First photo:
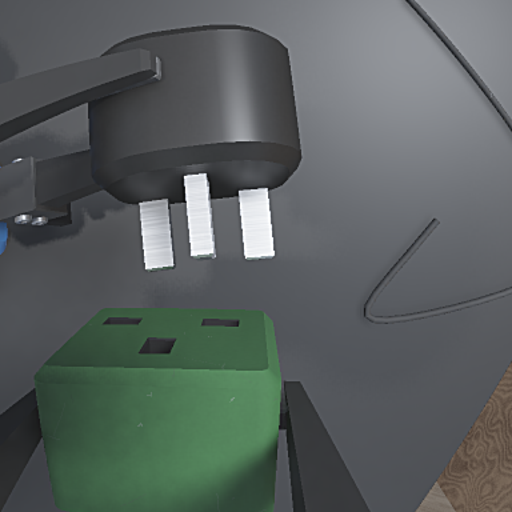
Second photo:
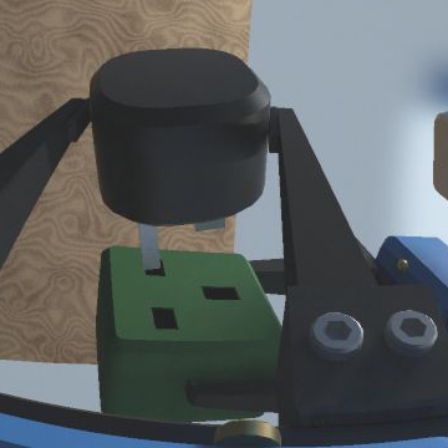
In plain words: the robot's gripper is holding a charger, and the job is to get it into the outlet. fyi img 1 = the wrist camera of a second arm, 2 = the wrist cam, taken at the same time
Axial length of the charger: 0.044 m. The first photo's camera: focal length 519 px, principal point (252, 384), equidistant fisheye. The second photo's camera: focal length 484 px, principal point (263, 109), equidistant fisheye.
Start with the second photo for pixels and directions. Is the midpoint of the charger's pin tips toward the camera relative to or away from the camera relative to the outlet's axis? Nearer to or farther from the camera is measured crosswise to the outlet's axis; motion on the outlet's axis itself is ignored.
Away

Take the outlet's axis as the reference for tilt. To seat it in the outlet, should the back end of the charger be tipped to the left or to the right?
right

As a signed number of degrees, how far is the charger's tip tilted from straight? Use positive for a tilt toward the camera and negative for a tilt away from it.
-10.6°

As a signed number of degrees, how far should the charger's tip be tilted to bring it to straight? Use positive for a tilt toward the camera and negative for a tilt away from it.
+10.6°

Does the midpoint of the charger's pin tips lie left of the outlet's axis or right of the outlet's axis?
Left

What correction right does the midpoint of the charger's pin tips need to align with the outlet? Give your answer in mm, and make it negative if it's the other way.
+6.4
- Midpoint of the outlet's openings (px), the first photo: (164, 334)
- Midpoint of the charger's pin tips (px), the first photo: (207, 261)
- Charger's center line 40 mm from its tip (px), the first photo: (190, 80)
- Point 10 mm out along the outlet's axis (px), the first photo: (163, 286)
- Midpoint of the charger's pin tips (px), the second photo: (181, 230)
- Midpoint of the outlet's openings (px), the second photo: (193, 292)
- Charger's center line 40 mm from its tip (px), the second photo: (176, 89)
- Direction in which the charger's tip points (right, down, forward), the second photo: [-0.06, 0.91, 0.41]
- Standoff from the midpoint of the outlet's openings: 14.4 mm
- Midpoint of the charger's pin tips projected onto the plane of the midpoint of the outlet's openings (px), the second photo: (173, 273)
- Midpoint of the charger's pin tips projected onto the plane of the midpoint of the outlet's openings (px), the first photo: (206, 329)

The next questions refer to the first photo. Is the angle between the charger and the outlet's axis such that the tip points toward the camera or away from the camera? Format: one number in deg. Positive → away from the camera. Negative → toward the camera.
-13.5

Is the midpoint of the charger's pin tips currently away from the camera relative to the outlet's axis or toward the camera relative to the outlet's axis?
Away

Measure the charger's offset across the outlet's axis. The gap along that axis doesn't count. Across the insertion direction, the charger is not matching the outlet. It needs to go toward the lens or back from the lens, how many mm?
Toward the lens, 3.1 mm.

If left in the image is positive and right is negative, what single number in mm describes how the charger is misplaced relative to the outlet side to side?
-8.9 mm

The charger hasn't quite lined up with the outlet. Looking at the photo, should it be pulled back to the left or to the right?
It should be pulled back to the left.
